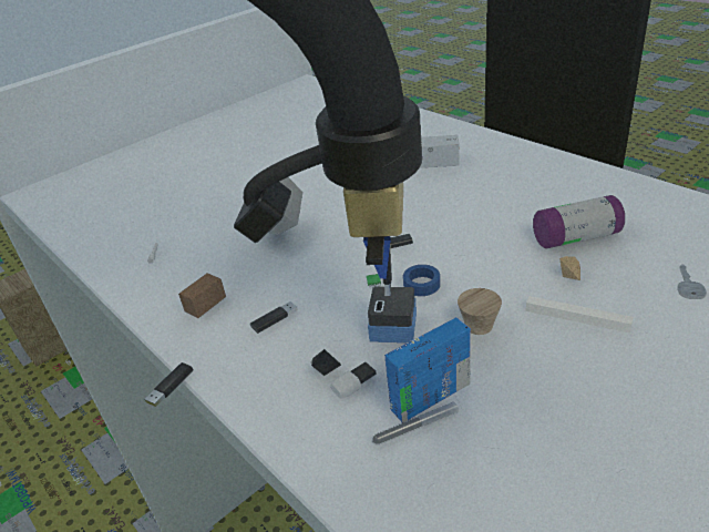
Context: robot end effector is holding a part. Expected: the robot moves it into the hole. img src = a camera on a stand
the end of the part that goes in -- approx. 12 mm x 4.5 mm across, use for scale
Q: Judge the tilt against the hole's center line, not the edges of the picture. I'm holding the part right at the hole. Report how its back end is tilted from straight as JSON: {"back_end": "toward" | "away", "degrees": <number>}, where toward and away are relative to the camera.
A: {"back_end": "away", "degrees": 8}

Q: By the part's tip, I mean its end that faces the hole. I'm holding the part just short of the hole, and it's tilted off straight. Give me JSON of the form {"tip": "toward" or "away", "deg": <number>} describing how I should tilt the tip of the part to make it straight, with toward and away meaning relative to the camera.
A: {"tip": "away", "deg": 8}

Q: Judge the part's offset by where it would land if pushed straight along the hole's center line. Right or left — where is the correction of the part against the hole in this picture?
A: Left

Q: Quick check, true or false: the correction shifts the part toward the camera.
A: False

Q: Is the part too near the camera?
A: Yes

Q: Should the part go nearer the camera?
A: No
